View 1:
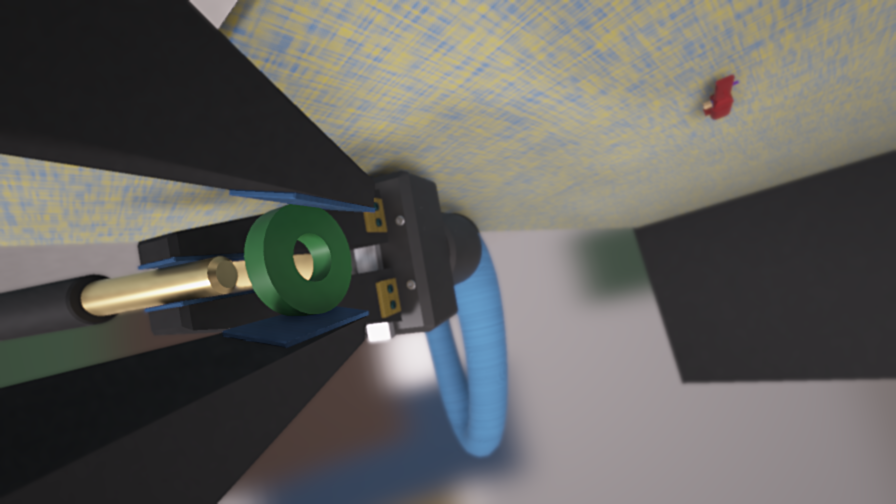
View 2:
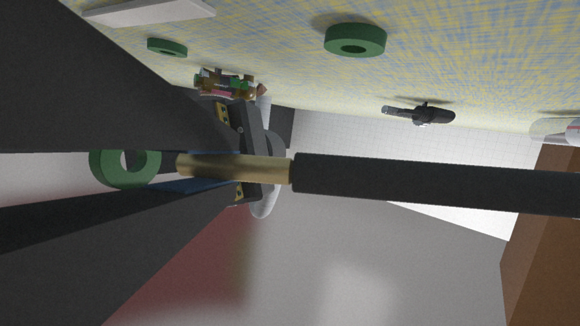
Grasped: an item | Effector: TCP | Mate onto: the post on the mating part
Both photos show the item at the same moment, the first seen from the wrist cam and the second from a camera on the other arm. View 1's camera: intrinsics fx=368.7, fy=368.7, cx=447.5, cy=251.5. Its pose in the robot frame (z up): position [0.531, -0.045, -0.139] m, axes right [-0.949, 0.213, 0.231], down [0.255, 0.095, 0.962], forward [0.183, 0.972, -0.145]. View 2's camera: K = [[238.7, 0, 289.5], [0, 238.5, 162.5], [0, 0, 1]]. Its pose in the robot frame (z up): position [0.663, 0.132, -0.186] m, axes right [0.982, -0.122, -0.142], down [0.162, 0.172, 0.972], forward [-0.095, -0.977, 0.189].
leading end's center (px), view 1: (294, 261)
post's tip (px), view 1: (227, 274)
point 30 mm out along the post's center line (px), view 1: (324, 256)
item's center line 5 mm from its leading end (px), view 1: (308, 258)
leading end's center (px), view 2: (134, 158)
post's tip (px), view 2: (181, 162)
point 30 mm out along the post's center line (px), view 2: (114, 157)
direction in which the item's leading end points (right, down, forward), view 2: [0.93, 0.11, -0.34]
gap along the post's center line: 24.0 mm
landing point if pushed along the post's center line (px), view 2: (186, 163)
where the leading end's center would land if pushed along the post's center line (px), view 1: (215, 276)

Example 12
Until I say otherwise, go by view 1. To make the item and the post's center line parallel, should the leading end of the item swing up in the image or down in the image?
up

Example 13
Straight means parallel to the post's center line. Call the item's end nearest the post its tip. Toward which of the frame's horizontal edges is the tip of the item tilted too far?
Toward the bottom edge

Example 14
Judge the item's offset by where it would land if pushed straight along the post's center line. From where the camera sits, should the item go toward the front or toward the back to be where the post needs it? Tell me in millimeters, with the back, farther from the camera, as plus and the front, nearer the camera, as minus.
+4.1 mm

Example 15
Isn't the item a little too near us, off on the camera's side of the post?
Yes

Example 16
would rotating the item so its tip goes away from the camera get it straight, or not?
no

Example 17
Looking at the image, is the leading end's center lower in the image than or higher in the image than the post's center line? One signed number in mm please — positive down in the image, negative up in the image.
+0.1
